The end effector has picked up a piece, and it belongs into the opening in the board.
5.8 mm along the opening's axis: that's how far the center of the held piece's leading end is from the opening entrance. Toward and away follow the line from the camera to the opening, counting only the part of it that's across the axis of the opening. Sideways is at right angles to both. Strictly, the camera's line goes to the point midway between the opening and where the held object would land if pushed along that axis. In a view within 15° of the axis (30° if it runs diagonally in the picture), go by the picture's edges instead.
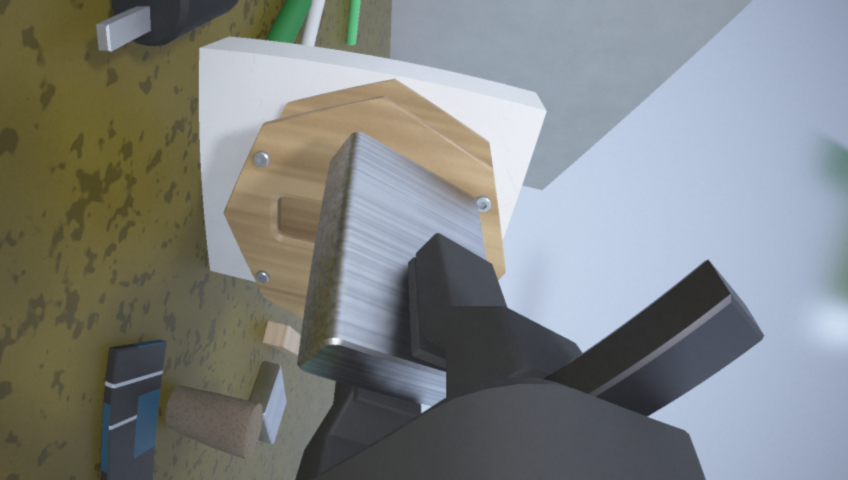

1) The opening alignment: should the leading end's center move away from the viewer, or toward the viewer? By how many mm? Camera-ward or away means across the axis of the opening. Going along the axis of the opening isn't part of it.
Away, 28 mm

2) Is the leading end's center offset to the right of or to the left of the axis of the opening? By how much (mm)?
Right, 14 mm

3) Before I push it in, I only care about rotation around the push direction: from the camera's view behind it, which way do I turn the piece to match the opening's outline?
Counterclockwise

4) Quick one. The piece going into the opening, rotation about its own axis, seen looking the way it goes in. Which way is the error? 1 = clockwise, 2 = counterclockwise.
1

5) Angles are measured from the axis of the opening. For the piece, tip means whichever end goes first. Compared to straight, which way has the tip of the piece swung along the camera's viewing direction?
Toward the camera

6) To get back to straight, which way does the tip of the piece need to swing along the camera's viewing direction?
Away from the camera

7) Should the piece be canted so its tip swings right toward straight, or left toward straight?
Right
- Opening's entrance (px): (339, 230)
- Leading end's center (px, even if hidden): (406, 182)
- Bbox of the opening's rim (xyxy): [275, 196, 409, 263]
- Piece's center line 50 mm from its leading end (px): (407, 336)
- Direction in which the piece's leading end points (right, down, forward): [-0.03, -0.74, 0.67]
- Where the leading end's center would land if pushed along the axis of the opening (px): (408, 173)
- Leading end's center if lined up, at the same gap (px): (334, 240)
